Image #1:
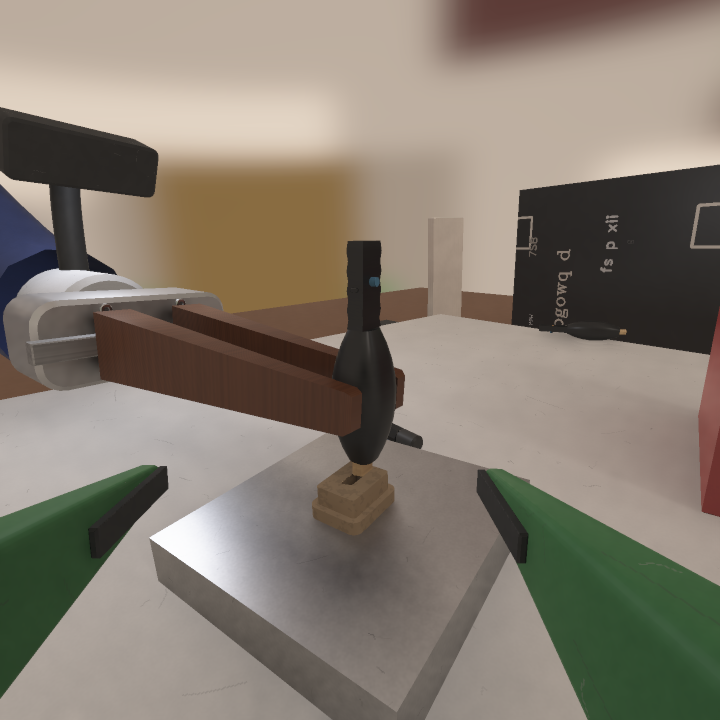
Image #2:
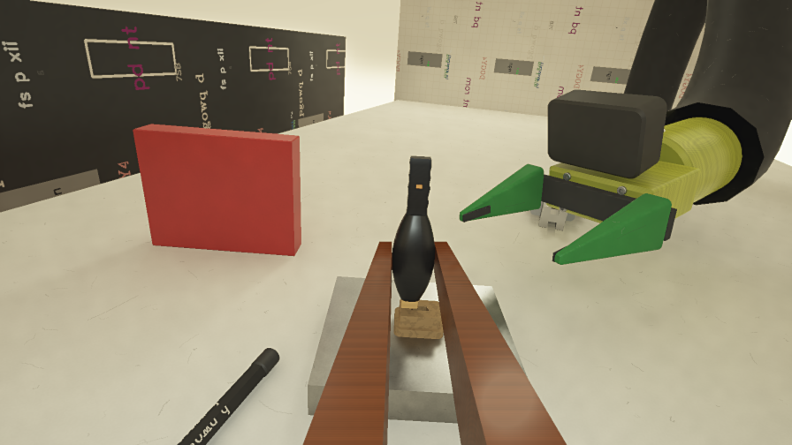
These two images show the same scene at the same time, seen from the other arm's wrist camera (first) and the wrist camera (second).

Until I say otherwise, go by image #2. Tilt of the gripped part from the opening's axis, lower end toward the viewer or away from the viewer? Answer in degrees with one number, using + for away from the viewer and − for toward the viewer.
-2
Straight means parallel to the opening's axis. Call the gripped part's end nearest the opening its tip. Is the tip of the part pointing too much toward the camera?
Yes
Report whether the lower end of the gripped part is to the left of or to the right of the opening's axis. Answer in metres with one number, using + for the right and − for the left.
-0.005
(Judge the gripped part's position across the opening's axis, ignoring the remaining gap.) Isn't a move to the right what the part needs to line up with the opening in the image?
Yes
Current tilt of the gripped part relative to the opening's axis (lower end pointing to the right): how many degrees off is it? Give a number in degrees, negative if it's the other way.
1
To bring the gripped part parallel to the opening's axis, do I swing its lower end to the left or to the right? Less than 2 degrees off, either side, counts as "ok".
ok
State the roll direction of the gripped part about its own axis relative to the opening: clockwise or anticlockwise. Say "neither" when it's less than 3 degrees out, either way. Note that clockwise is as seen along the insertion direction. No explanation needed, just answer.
neither
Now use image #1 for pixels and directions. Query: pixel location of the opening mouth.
[353, 478]
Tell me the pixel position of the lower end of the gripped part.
[363, 471]
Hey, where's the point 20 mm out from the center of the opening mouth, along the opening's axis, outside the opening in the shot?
[350, 419]
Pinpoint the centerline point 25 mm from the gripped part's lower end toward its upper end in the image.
[363, 397]
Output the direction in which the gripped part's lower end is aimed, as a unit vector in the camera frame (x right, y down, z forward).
[0.00, 0.96, 0.29]
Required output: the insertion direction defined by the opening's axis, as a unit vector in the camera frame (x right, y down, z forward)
[0.04, 0.96, 0.28]
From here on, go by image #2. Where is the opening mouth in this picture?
[419, 308]
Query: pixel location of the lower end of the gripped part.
[409, 306]
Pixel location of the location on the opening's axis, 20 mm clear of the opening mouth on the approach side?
[424, 270]
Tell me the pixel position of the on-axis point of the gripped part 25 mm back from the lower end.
[413, 258]
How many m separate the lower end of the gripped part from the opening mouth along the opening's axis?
0.000 m
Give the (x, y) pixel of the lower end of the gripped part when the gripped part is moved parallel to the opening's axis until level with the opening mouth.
[409, 306]
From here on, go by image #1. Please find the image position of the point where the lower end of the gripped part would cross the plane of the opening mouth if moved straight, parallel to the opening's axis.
[363, 471]
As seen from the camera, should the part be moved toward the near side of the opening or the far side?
near
